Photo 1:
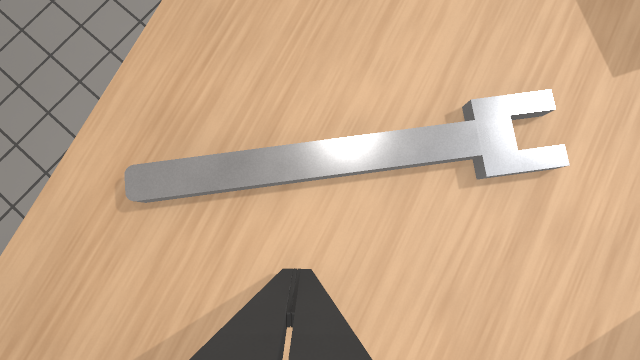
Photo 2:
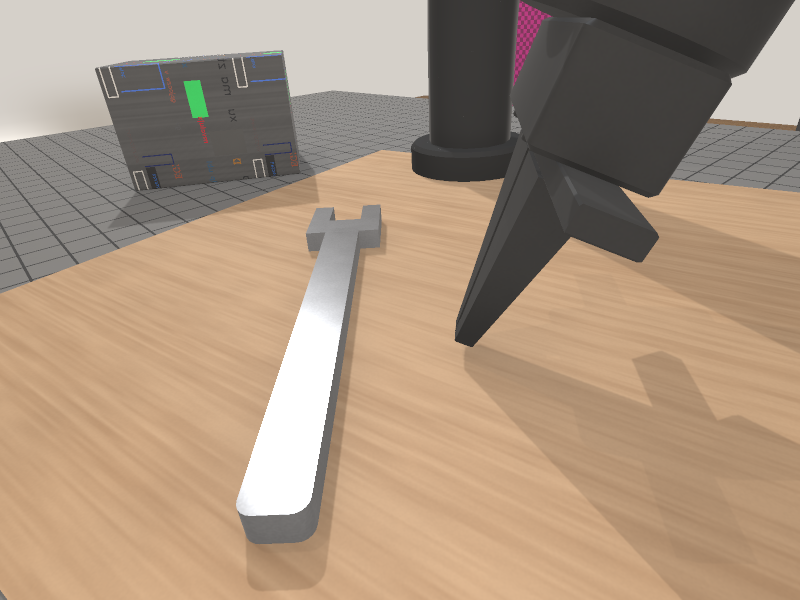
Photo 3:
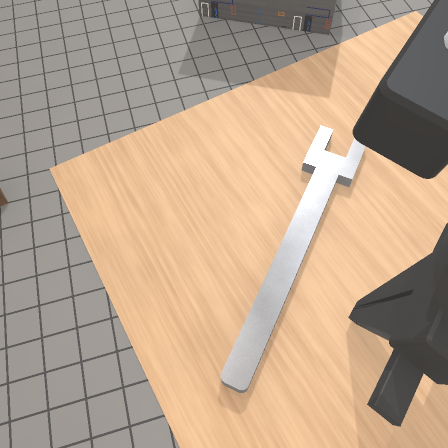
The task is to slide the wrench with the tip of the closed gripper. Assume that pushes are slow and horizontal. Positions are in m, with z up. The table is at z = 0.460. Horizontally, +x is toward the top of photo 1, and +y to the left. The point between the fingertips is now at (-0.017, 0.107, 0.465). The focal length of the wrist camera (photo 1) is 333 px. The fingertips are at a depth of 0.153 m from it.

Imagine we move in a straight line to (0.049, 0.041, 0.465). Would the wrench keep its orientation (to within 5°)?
No
